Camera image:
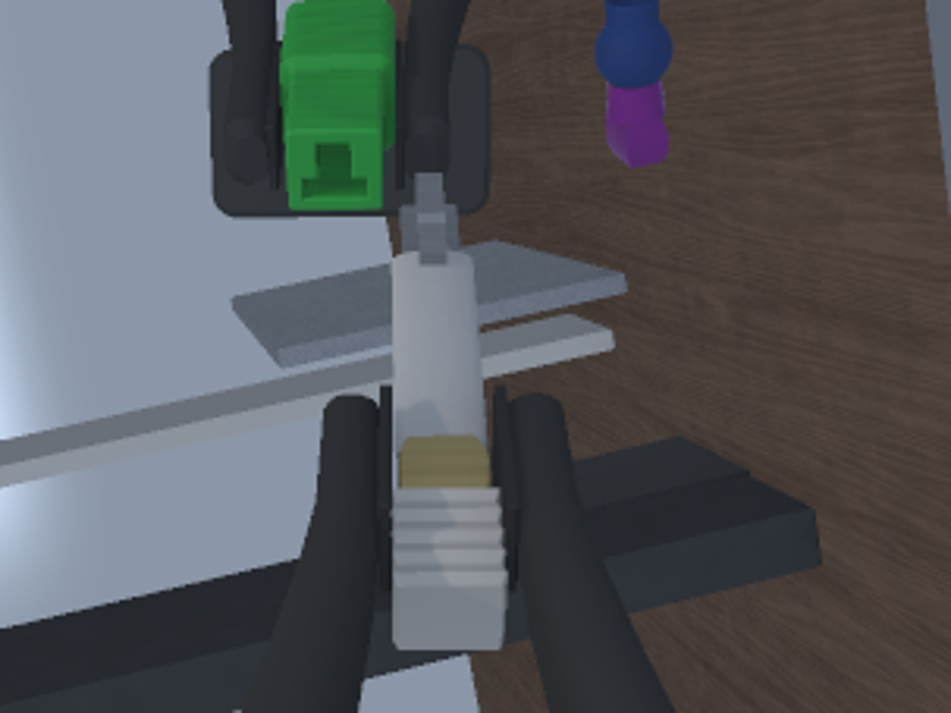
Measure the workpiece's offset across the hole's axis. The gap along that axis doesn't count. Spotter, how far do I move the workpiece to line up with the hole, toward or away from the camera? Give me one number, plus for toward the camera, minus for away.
+1 mm
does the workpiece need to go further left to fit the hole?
yes
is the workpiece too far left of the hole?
no
